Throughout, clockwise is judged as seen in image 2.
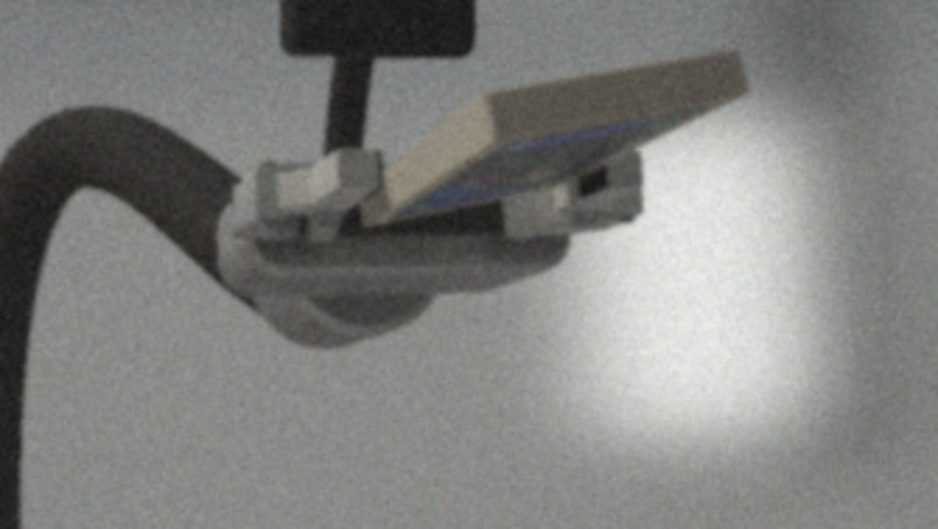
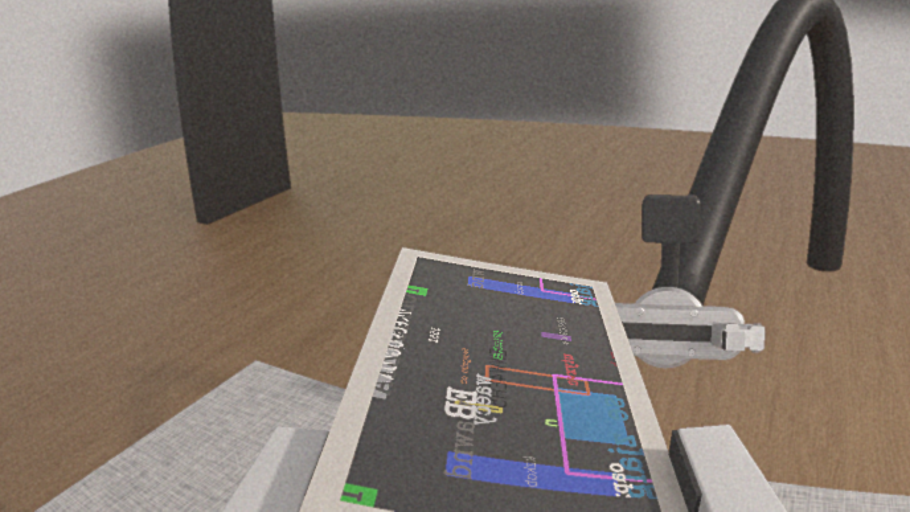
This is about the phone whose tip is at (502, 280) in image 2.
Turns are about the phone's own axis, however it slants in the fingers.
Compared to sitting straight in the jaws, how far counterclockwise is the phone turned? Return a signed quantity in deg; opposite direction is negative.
-11
